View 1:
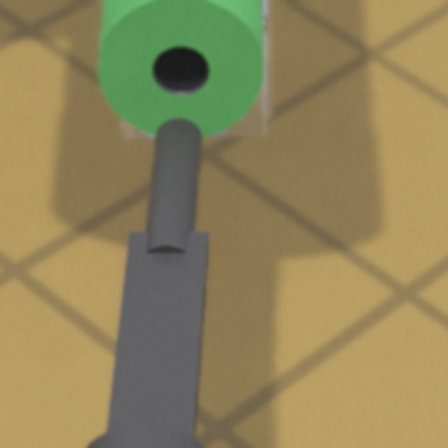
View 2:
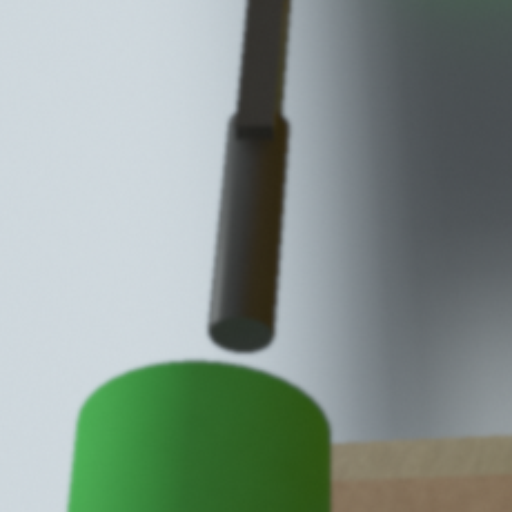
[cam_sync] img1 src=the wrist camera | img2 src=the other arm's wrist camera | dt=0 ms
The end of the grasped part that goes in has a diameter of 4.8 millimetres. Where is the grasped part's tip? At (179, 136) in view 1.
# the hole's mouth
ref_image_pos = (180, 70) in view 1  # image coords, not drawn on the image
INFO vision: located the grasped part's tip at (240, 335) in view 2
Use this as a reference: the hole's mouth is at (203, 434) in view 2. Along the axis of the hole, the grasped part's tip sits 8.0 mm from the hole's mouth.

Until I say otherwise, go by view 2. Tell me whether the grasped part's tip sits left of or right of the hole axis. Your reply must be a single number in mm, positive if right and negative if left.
2.2
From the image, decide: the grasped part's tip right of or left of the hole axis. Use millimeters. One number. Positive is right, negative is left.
2.2
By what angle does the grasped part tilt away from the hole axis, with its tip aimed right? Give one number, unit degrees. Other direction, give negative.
-1.9
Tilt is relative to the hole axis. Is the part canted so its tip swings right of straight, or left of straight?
Left
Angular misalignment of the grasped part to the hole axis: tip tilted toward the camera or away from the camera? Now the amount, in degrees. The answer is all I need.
Away, 2.5°
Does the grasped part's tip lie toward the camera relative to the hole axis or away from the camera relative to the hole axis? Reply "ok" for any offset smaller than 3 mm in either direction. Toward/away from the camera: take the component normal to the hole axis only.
ok
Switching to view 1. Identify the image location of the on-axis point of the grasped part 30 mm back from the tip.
(159, 350)
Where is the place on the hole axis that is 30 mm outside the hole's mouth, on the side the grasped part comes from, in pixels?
(174, 262)
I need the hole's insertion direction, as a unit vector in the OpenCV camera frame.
[0.03, -0.75, 0.66]
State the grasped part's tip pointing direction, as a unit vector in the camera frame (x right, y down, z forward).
[0.07, -0.78, 0.63]
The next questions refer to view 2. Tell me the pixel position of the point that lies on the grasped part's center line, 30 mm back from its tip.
(268, 17)
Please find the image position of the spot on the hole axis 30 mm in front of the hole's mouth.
(222, 103)
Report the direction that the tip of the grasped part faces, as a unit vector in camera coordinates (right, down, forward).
[-0.07, 0.79, -0.61]
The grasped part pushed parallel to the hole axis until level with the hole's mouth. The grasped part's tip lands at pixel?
(236, 433)
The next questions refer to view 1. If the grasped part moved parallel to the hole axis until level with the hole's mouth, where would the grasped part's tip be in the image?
(180, 89)
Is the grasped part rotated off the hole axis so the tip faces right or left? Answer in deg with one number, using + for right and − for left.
2.2
